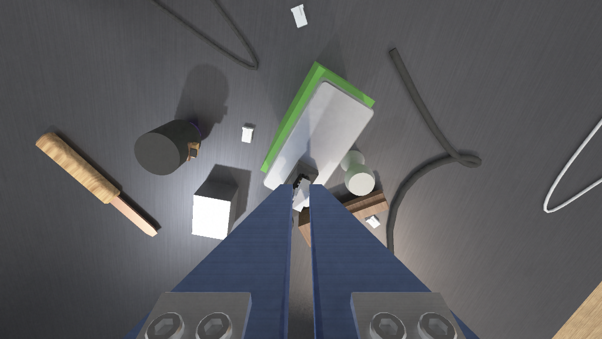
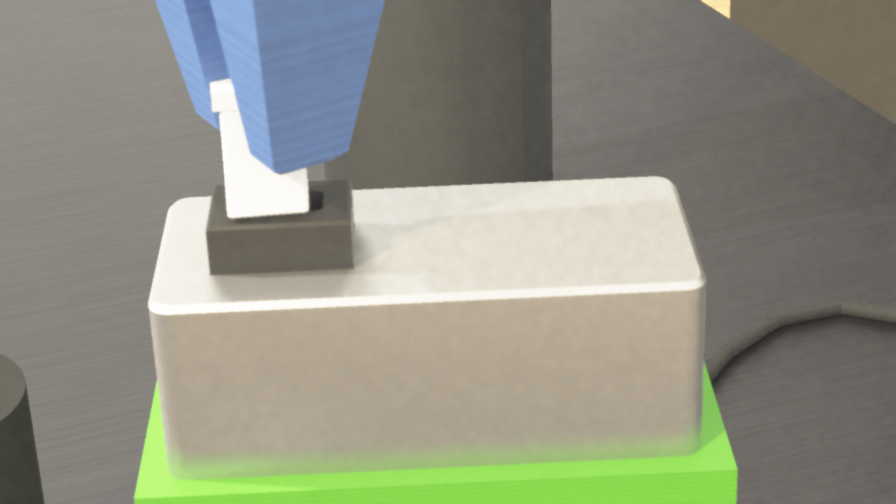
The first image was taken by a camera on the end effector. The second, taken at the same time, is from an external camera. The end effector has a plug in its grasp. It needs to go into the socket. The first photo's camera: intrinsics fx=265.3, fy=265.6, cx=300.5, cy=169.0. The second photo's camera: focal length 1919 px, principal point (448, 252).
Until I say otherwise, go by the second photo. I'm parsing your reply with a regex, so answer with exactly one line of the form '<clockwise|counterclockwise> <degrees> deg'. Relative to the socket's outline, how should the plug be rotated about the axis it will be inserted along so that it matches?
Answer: clockwise 6 deg

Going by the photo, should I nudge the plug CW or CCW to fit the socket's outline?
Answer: Nudge it 6° CW.

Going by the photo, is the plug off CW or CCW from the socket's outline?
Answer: It's off 6° CCW.

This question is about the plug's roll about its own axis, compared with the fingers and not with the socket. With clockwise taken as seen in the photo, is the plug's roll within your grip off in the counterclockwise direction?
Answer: No

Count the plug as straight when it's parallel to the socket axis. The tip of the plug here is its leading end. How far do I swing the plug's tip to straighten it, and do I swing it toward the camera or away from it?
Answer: 4°, away from the camera

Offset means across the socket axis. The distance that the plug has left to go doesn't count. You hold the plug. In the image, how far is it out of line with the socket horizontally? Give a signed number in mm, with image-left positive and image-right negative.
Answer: +1.4 mm

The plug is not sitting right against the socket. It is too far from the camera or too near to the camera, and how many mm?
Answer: Too near to the camera, by 2.3 mm.

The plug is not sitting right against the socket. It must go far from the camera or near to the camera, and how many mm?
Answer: Far from the camera, by 2.3 mm.
